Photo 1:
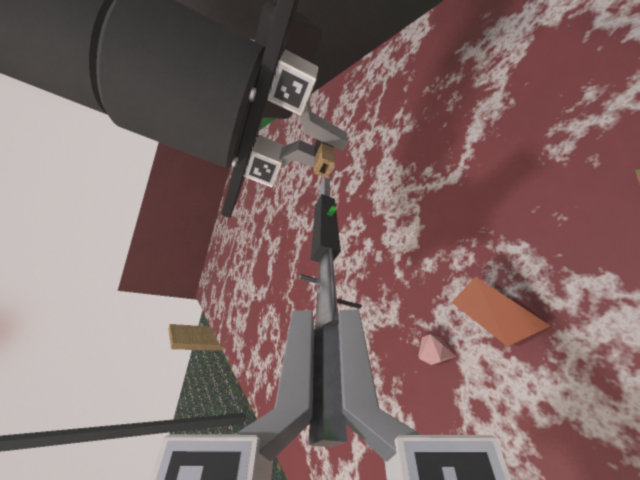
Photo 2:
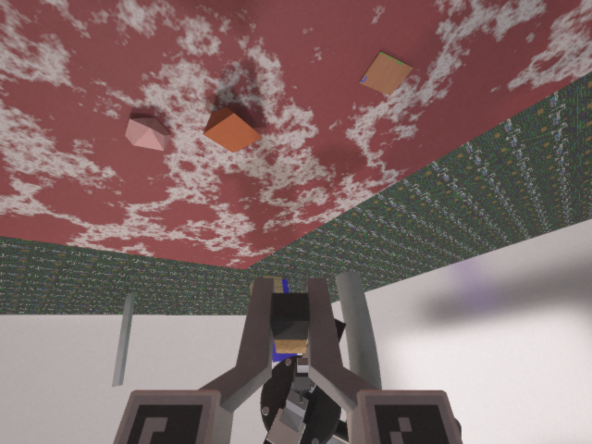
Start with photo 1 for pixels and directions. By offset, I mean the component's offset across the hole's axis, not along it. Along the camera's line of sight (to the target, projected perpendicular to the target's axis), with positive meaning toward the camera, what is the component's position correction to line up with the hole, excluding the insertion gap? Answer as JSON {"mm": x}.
{"mm": -5}
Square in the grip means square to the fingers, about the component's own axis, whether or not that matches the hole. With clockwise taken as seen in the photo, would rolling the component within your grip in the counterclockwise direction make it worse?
No
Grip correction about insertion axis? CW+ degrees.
-27°
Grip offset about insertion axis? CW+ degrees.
+27°
